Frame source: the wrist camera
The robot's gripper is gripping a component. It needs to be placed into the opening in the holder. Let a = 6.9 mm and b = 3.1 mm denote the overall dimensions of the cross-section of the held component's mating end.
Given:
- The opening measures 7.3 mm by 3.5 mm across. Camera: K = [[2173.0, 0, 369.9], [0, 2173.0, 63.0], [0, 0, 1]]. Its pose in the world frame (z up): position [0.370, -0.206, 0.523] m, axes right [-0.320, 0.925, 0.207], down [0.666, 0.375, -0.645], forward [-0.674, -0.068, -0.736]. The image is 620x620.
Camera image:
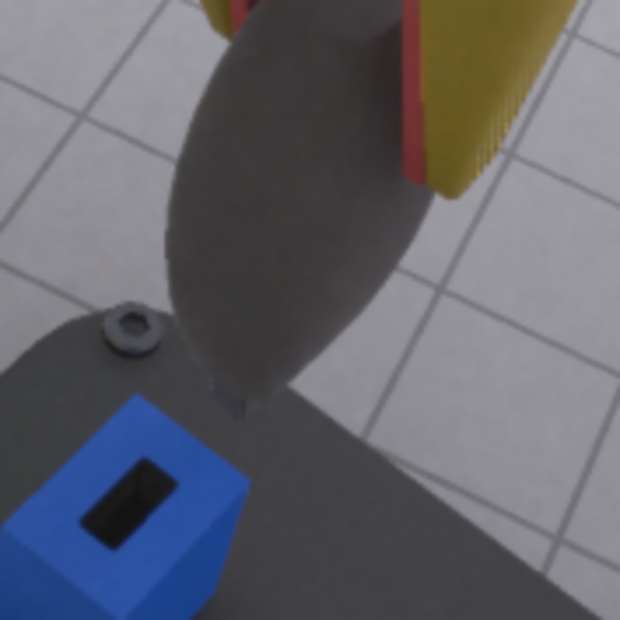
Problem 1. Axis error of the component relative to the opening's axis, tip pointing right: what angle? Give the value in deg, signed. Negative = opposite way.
+1

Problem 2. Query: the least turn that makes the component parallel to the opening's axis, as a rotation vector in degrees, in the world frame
[-1, 2, 0]

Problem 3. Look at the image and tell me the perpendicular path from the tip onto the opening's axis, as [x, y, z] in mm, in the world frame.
[11.5, -4.5, 0.0]

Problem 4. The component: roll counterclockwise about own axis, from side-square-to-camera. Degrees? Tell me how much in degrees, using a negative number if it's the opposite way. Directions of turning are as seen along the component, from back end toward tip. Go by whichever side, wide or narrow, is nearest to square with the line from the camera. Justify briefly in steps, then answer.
Across its tip, its midline runs from (237, 369) to (270, 395)
Square to the camera, that would run from (232, 376) to (275, 388)
So it's rolled about 27° clockwise
Final answer: -27

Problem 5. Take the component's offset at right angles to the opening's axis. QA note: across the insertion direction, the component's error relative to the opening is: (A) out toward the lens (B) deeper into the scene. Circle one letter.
B

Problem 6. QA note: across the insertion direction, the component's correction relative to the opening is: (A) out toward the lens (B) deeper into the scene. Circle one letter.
A

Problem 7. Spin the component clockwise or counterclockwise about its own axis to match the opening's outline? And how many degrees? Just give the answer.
Counterclockwise, 3°

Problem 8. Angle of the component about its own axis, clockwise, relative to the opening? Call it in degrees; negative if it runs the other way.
+3

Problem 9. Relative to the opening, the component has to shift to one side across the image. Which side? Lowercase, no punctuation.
left

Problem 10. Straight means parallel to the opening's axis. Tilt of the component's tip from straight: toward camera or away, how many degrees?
Toward, 2°

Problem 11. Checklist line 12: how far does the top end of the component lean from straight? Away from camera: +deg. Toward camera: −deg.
2°

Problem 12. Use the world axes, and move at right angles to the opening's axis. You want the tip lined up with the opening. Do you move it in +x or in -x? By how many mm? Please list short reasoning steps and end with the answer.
Move right ≈ -6.1 mm, along [-0.15, 0.99, 0.00]
Move away from the camera ≈ -10.7 mm, along [-0.99, -0.15, 0.00]
x: -6.1 × -0.15 + -10.7 × -0.99 = 11.5 mm
Final answer: +x, 11.5 mm

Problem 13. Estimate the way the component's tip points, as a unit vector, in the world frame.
[0.03, 0.02, -1.00]

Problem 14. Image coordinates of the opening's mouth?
(129, 503)

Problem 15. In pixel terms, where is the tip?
(253, 382)

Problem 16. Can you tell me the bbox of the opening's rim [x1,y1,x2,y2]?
[75, 454, 181, 554]

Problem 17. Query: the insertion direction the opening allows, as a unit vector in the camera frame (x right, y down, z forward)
[-0.21, 0.64, 0.74]

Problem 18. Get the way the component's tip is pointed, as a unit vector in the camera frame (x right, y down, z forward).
[-0.20, 0.68, 0.71]

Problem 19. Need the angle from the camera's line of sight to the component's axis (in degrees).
36°

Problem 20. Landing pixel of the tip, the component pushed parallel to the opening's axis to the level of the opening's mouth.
(248, 399)
